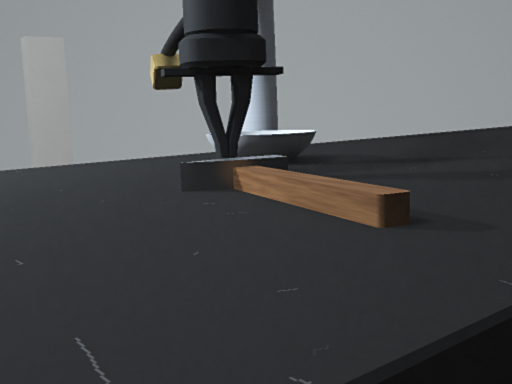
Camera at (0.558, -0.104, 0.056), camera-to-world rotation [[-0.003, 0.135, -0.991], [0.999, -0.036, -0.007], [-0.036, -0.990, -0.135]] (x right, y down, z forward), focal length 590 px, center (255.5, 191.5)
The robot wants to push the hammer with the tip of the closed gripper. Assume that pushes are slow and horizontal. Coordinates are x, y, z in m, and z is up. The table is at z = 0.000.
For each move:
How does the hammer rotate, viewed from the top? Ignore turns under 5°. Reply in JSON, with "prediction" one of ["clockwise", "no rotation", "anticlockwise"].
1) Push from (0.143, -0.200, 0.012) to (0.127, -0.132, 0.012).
{"prediction": "no rotation"}
